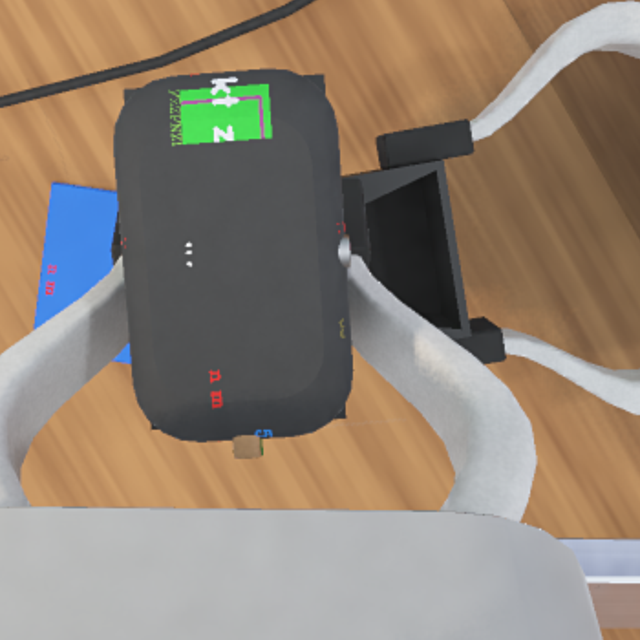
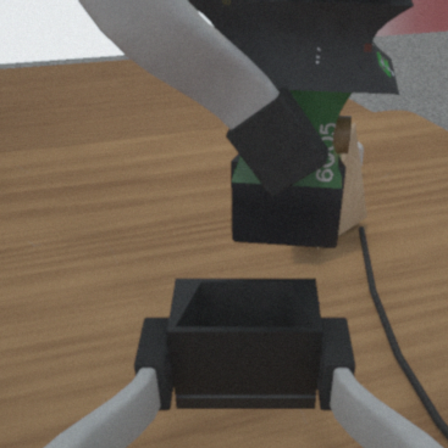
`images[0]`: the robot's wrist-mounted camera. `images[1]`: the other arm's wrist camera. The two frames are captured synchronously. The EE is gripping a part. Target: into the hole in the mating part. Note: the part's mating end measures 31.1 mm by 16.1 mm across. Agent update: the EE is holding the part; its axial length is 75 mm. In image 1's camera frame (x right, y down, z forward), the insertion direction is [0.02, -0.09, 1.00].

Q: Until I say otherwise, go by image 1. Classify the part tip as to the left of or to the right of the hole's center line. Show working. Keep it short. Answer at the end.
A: Tip at (251, 230), hole at (404, 258)
Gap along the axis ≈ 2.4 mm
Pushed straight in, it lands at (251, 230)
Its miss has a component of 153.6 px to the left
Scale that way ≈ 4.52 px/mm
Offset = 153.6 / 4.52 = 34.0 mm
=> left
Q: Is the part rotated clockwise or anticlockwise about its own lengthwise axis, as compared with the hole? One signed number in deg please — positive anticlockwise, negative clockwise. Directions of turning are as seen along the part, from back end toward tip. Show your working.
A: Across its tip, its midline runs from (216, 233) to (286, 228)
Matched to the hole, that would run from (216, 236) to (285, 224)
So it's rolled about 6° clockwise
=> -6
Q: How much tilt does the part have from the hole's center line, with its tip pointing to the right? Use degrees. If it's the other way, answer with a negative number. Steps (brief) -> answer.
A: Tip at (251, 230)
50 mm back along its center line: (240, 248)
If it were straight, that would be at (247, 250)
The difference has a component of 7.2 px to the left
At about 6.1 px/mm, that's 7.2 / 6.1 = 1.2 mm
Its back end leans asin(1.2 / 50) = 1° that way, so its tip points to the right
=> 1
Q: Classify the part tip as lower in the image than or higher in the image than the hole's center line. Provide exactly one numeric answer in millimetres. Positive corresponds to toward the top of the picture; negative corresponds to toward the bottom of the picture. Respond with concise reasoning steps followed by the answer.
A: Tip at (251, 230), hole at (404, 258)
Gap along the axis ≈ 2.4 mm
Pushed straight in, it lands at (251, 230)
Its miss has a component of 27.8 px toward the top of the picture
Scale that way ≈ 4.51 px/mm
Offset = 27.8 / 4.51 = 6.2 mm
=> 6.2
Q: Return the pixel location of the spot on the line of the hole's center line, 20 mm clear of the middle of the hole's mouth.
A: (420, 267)
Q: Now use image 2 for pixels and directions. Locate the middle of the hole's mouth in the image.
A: (245, 303)
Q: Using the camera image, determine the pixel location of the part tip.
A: (285, 232)
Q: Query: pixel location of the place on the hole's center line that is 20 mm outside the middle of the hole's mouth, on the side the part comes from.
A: (244, 239)
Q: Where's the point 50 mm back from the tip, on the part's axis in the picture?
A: (294, 56)
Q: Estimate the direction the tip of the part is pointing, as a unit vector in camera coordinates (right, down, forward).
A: [-0.01, 0.75, 0.66]
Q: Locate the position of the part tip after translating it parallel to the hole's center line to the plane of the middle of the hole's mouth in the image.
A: (285, 239)
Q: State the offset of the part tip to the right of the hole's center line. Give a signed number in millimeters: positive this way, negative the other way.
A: 11.2
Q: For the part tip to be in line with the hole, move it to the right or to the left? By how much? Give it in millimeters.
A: left, 11.2 mm
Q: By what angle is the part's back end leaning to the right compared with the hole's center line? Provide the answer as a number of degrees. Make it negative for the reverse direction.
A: 1
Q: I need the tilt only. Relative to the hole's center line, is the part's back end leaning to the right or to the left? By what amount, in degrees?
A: right, 1 deg
